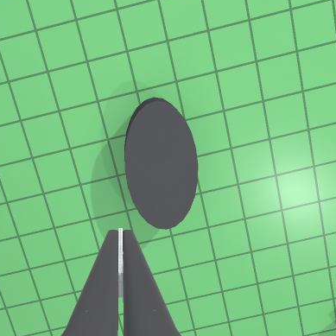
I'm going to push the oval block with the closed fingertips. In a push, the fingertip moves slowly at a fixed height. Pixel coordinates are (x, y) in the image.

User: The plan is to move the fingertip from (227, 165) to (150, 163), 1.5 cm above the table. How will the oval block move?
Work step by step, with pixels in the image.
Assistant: In the image, it goes mostly left.
The center of mass is at (159, 163).
The push's line passes through the center of mass.
Pushing left, through the center of mass, slides it with almost no turn.
Answer: It slides along with almost no turn.
